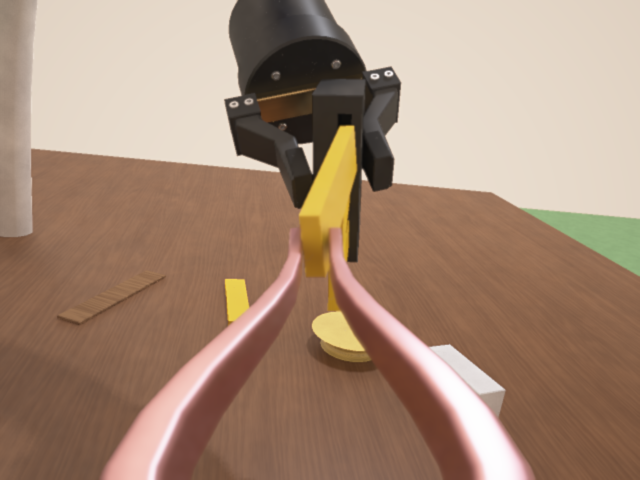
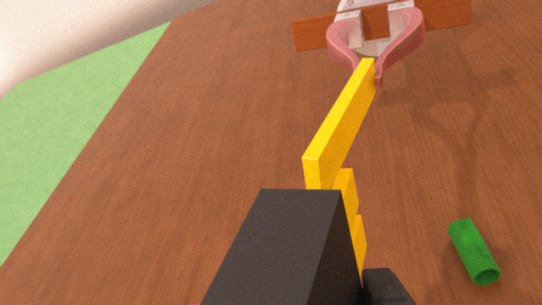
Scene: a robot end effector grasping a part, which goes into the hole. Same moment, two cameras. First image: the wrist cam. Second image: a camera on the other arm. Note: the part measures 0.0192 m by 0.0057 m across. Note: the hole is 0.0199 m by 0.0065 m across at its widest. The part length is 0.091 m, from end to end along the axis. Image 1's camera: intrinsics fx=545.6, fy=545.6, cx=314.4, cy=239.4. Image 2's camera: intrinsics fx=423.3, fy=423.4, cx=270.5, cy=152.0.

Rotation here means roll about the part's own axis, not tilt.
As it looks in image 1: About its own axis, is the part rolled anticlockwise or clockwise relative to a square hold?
anticlockwise
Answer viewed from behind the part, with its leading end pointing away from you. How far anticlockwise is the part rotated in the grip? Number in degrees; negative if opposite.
+5.1
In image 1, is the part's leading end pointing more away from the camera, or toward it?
away
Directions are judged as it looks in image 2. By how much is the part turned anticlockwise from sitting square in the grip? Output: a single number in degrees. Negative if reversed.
-5.1
